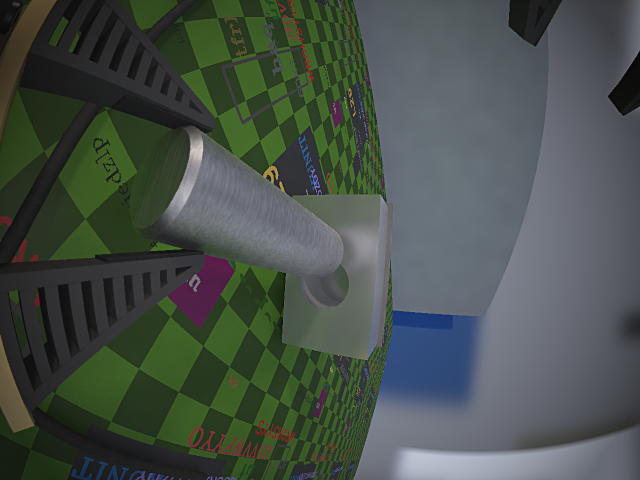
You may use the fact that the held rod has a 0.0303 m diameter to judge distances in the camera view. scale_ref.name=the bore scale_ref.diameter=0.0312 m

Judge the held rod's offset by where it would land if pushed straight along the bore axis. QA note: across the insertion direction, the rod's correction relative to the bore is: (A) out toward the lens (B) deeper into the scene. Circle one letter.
B

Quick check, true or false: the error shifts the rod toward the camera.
True

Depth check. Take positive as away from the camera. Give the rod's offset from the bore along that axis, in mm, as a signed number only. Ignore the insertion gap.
-2.4

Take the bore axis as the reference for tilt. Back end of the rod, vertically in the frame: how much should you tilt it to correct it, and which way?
8°, down

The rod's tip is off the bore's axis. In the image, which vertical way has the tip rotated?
Down

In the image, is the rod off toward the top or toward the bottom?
Top

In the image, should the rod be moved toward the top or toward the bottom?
Bottom

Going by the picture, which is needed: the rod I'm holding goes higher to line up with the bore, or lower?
lower
